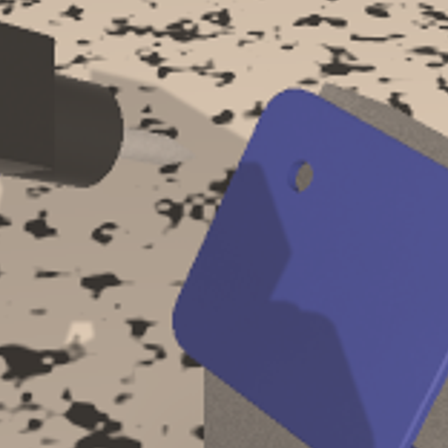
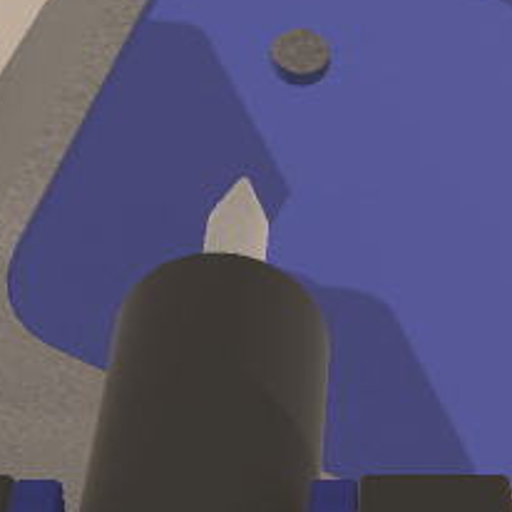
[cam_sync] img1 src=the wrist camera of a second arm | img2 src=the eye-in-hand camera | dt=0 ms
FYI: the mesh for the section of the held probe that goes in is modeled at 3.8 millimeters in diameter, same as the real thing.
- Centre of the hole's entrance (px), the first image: [299, 175]

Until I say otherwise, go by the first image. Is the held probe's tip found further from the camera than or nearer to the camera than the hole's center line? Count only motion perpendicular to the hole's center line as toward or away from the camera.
Further

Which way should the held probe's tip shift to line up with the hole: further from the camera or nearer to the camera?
Nearer

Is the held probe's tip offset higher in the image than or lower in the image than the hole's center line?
Lower

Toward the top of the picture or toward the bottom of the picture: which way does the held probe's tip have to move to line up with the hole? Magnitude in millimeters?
Up, 1.1 mm
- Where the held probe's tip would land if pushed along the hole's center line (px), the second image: [252, 59]
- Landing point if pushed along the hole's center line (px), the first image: [279, 178]
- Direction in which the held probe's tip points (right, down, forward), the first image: [0.63, 0.04, 0.77]

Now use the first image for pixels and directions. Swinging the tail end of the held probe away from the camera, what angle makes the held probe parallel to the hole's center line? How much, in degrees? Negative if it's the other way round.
-1

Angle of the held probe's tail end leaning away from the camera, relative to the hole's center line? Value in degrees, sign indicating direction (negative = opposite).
1
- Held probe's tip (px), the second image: [244, 181]

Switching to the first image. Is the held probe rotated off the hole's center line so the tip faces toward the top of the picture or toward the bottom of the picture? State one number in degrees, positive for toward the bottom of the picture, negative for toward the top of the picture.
-2
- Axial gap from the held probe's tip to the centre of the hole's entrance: 18.1 mm
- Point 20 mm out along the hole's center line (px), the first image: [205, 150]
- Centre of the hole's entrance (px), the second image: [300, 57]
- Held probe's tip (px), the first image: [194, 156]

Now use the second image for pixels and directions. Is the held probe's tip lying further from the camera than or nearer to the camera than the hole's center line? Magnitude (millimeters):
Further, 0.4 mm

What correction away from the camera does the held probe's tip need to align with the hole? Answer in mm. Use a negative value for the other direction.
-0.4
